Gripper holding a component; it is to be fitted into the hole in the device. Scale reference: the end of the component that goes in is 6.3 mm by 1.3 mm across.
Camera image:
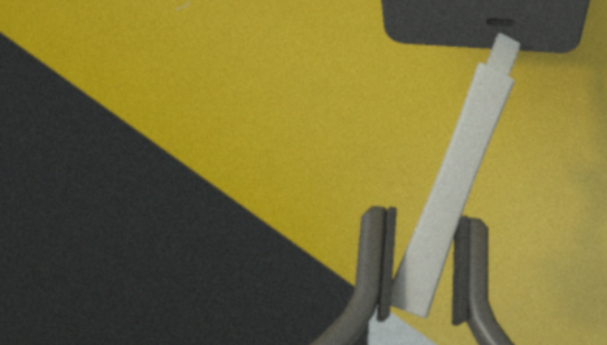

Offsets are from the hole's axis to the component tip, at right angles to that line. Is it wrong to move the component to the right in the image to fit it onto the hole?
Yes
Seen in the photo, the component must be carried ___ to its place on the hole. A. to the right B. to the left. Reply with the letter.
B
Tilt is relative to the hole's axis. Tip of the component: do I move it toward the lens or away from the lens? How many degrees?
Away from the lens, 15°
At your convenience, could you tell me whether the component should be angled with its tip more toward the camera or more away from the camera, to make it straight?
Away
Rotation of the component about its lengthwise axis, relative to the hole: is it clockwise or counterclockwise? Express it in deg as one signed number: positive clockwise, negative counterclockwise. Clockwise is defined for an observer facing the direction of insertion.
18
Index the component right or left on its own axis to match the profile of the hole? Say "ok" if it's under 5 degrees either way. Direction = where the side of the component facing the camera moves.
left
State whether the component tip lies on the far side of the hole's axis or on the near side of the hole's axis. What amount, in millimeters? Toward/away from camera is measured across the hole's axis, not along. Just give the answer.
far side, 2.4 mm
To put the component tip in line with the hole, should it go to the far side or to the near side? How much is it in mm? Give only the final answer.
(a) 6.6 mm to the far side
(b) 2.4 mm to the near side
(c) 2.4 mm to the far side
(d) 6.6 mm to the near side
b
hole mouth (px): (500, 22)
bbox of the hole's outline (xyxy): [485, 18, 514, 26]
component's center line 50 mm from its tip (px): (438, 222)
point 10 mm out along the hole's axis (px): (501, 48)
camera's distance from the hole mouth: 14.6 cm
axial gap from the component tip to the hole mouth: 3.6 mm
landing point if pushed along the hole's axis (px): (508, 30)
